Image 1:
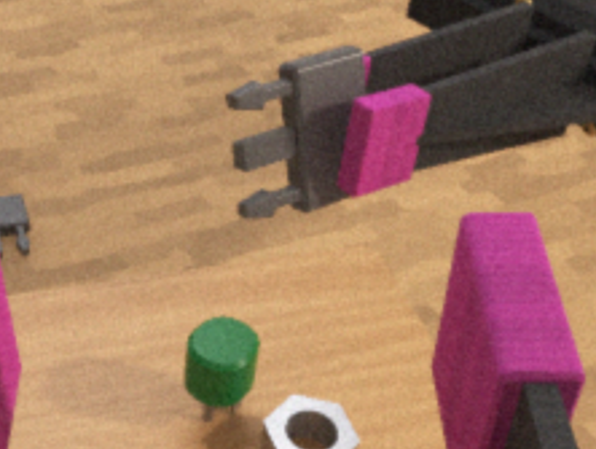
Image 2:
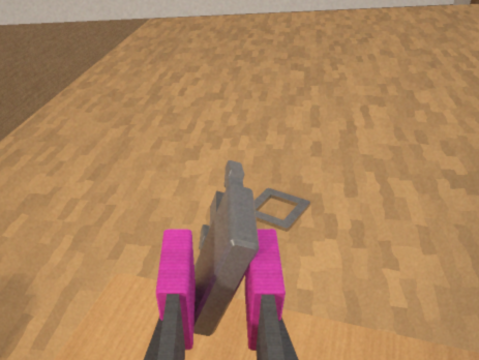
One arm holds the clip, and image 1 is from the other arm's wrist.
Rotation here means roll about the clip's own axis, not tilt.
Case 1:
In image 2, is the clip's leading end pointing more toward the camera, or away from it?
away

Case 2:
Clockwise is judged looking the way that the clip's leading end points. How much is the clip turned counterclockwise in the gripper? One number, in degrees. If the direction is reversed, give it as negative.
-18

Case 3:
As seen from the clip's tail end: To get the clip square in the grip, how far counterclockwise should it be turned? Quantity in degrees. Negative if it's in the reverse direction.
18
